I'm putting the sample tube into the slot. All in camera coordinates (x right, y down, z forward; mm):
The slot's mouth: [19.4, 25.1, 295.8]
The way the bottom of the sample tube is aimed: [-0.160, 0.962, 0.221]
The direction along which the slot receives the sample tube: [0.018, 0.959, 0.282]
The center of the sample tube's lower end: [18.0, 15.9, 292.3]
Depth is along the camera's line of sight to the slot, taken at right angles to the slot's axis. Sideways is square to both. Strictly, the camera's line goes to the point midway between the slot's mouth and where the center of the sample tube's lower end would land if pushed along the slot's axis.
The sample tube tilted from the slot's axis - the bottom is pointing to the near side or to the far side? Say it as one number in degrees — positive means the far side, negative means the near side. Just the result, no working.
-4
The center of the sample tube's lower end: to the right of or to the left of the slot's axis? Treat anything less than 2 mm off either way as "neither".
neither
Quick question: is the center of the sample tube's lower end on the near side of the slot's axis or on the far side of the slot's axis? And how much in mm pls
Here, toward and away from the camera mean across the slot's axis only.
0.9 mm to the near side
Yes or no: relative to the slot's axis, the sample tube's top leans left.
no
